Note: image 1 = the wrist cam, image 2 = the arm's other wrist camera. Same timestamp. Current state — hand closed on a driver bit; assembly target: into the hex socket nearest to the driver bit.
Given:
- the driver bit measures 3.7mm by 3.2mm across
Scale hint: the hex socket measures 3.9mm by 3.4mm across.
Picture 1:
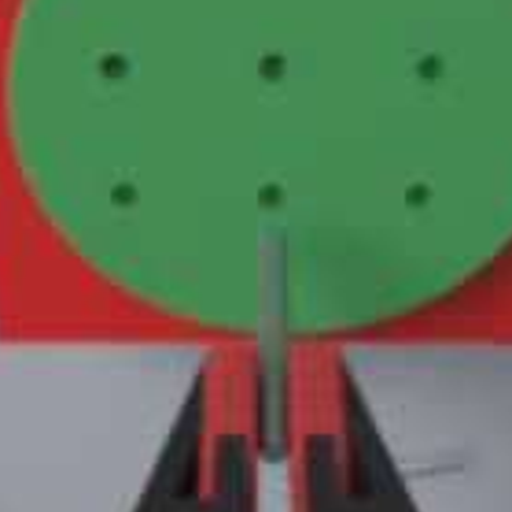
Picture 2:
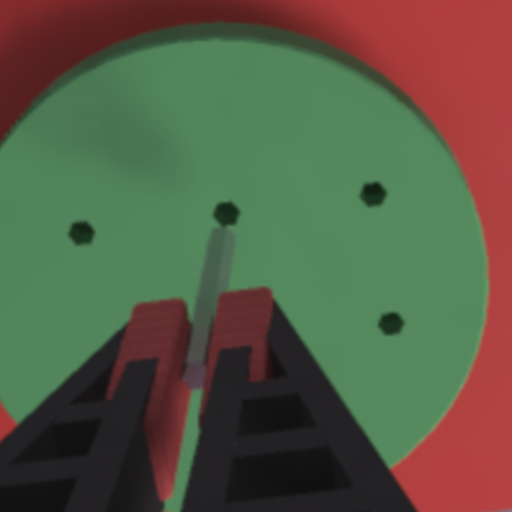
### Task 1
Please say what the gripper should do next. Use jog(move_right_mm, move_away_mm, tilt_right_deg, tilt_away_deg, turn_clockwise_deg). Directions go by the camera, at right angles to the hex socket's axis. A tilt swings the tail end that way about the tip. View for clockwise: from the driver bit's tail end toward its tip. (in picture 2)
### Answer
jog(0.0, 0.0, 0, 0, 0)
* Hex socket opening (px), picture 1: (272, 196)
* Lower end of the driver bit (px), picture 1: (272, 236)
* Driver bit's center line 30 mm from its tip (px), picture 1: (273, 399)
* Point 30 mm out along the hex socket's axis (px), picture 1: (274, 346)
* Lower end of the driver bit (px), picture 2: (222, 237)
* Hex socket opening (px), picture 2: (226, 213)
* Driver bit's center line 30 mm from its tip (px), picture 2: (203, 340)
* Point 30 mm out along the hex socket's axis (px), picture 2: (209, 308)
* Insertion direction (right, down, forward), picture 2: [0.00, -0.32, 0.95]
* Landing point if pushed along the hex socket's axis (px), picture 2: (226, 213)
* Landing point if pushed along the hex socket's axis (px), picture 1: (272, 196)
